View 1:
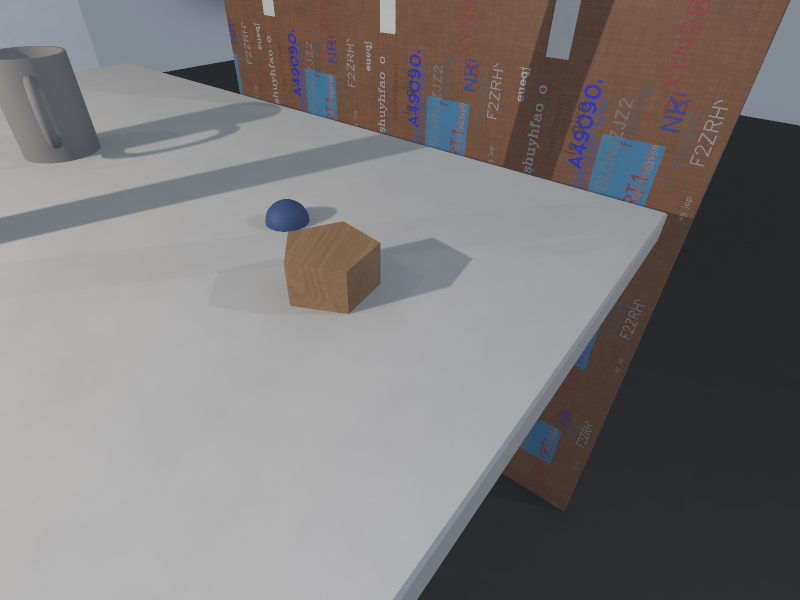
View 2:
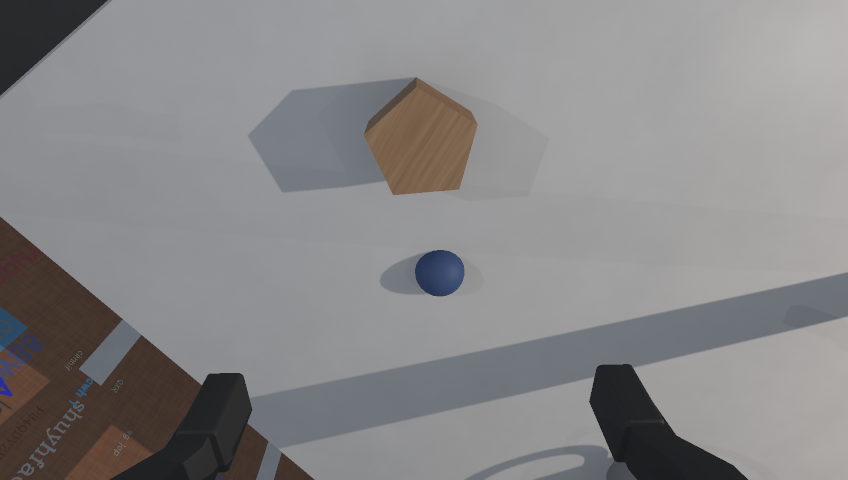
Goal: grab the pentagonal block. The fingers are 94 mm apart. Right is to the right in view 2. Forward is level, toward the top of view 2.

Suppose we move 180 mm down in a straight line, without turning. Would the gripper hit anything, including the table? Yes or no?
No
